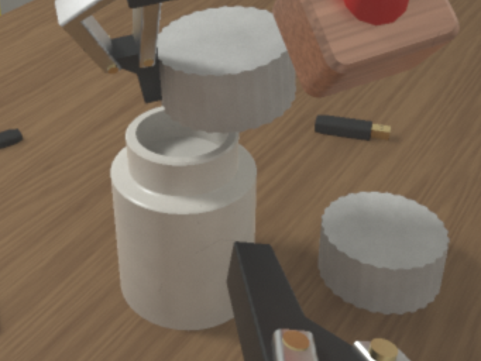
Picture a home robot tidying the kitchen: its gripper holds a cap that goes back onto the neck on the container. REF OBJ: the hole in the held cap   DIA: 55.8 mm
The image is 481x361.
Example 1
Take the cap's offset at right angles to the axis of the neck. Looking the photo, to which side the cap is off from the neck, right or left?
Right
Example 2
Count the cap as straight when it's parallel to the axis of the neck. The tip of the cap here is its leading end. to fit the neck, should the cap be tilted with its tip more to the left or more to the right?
left
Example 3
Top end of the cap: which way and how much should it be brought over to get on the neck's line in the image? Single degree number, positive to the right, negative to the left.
5.1°
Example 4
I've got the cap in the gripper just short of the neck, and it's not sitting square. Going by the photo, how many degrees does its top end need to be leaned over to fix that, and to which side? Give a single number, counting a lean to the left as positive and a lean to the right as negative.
-5.1°
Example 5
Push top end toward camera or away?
away
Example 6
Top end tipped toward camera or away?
toward
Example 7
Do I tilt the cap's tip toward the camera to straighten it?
Yes.
